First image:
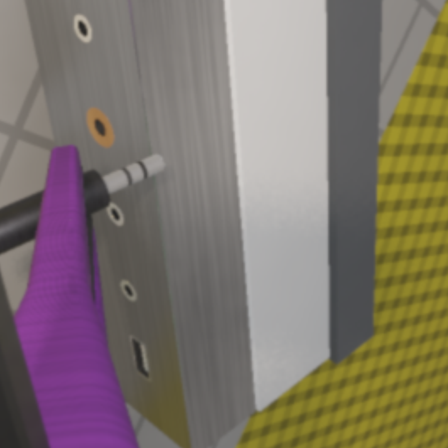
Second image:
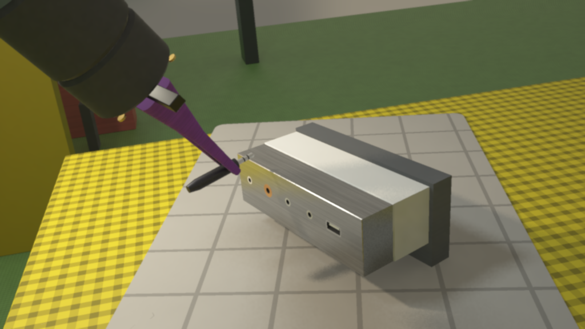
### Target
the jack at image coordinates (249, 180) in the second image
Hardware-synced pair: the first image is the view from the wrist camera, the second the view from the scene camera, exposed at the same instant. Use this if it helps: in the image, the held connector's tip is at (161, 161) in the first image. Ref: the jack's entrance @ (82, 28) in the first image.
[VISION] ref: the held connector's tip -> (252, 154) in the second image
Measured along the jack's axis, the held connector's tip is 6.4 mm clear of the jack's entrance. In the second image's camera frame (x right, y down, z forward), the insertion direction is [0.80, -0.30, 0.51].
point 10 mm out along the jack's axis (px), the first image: (44, 44)
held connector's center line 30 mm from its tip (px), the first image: (24, 220)
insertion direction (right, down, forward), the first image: [0.80, -0.42, 0.43]
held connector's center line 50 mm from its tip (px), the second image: (191, 187)
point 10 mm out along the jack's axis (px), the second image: (238, 184)
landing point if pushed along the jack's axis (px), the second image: (260, 151)
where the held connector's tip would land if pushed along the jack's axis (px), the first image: (185, 148)

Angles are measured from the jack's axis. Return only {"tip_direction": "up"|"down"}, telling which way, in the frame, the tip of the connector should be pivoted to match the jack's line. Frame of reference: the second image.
{"tip_direction": "down"}

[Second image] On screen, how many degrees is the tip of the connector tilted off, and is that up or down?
8°, up

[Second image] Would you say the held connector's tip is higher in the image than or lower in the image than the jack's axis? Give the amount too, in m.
higher, 0.016 m

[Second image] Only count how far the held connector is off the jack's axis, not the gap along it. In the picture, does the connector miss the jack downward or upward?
It misses upward in the picture.

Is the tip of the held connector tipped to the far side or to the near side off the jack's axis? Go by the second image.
near side

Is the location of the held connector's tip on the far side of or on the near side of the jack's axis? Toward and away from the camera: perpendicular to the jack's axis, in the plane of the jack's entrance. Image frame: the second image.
near side

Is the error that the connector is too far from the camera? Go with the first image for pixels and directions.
No

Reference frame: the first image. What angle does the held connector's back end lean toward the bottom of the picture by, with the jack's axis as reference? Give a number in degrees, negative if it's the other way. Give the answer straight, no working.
-4

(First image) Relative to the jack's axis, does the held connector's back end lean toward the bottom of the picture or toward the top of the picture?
up
